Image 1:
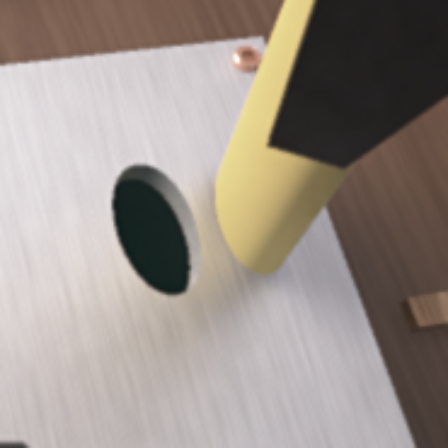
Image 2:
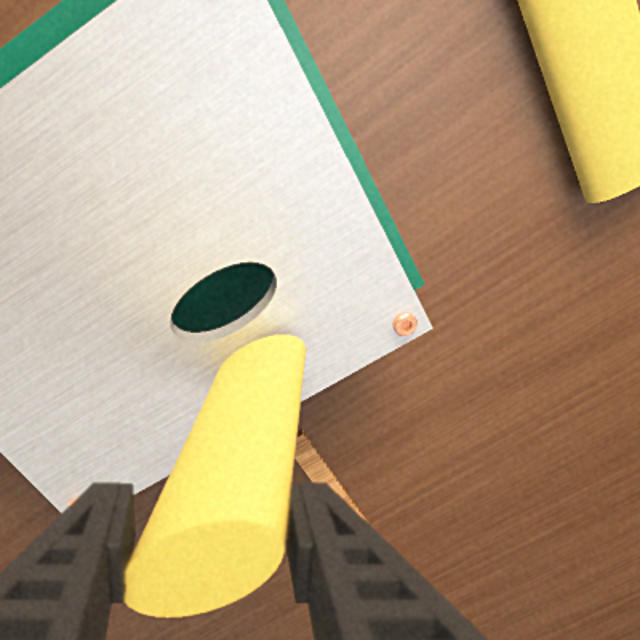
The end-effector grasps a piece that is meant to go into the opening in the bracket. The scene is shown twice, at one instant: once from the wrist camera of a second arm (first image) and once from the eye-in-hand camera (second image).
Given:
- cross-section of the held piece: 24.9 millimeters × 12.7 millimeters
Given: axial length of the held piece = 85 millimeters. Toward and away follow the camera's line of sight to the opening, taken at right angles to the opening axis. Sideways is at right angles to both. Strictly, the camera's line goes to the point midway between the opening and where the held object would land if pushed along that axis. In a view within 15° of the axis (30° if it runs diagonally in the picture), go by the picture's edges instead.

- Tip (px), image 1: (251, 213)
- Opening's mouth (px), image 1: (156, 227)
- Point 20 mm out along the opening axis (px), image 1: (191, 176)
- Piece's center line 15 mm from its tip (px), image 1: (266, 186)
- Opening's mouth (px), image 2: (223, 303)
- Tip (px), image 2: (259, 366)
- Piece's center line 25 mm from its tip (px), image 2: (248, 403)
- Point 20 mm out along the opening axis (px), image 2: (230, 340)
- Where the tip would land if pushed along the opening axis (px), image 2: (258, 361)
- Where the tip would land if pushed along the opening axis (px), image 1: (246, 219)
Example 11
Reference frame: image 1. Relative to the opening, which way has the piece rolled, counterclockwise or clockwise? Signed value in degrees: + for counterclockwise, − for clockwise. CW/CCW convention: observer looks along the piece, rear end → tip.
-0.9
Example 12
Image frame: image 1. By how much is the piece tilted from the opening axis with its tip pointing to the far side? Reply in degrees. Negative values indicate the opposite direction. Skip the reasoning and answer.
15.3
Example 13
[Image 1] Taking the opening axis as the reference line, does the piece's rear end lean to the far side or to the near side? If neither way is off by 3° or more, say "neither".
Near side
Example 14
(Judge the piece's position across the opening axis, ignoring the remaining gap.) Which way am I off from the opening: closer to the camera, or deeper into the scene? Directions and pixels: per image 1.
Deeper into the scene.
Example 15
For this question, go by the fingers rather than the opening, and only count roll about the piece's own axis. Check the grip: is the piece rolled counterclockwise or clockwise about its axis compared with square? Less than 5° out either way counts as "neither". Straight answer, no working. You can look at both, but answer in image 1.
Counterclockwise
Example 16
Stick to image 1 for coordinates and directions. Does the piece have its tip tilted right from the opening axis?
Yes
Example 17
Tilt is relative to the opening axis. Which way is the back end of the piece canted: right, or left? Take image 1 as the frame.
It's canted left.
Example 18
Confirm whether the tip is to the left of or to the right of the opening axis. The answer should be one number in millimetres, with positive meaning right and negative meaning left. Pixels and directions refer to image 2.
5.1
